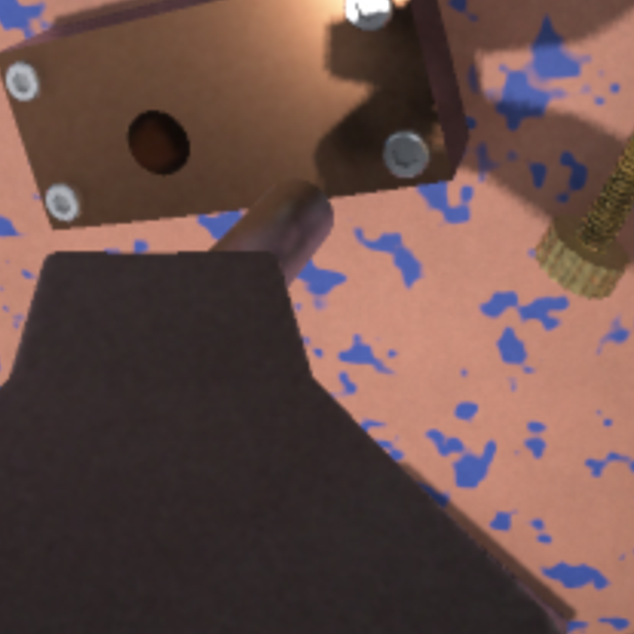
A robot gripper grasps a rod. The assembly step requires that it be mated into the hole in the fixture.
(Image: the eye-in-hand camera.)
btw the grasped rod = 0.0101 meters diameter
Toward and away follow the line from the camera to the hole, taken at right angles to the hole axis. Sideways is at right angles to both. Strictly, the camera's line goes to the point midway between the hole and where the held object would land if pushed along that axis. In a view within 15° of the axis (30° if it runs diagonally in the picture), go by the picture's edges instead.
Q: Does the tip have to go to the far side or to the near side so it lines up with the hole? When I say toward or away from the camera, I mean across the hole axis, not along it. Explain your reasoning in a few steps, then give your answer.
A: Tip at [301, 210], hole at [158, 143]
Gap along the axis ≈ 14.3 mm
Pushed straight in, it lands at [330, 170]
Its miss has a component of 103.0 px to the near side
Scale that way ≈ 5.66 px/mm
Offset = 103.0 / 5.66 = 18.2 mm
Final answer: Far side

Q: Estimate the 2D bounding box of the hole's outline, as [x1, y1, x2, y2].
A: [127, 110, 189, 175]

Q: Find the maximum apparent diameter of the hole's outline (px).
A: 69 px

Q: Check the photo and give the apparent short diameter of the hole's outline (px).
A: 57 px

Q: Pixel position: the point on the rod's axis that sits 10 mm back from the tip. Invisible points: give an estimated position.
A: [274, 240]

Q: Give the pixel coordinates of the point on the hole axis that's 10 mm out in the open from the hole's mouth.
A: [128, 166]

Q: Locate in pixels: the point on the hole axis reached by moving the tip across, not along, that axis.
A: [115, 176]

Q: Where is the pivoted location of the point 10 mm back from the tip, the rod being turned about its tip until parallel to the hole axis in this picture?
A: [276, 242]
